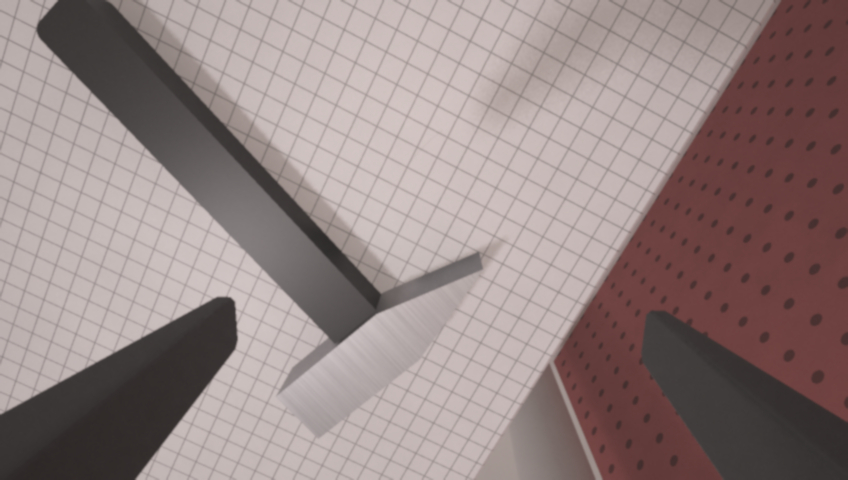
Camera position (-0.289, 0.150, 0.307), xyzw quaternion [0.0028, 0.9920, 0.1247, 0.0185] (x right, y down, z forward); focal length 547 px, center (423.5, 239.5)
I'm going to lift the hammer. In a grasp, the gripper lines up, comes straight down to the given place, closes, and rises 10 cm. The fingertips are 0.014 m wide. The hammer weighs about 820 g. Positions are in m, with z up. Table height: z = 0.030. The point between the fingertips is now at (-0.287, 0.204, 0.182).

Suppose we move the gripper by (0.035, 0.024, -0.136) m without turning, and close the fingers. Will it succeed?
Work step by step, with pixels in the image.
Open fingertips: (271, 259) and (470, 265)
Their height above the table: 0.016 m
Way in: a finger hits the hammer at (479, 274).
Answer: No.
